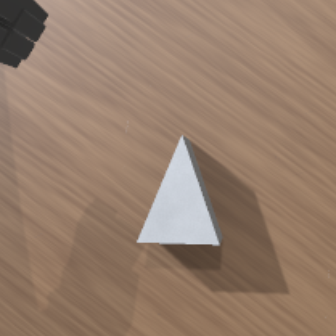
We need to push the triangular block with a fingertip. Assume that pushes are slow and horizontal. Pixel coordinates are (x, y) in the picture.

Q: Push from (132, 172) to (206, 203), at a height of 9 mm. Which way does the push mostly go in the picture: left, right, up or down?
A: right

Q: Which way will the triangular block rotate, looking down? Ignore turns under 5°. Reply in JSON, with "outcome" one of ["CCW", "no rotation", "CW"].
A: {"outcome": "CW"}
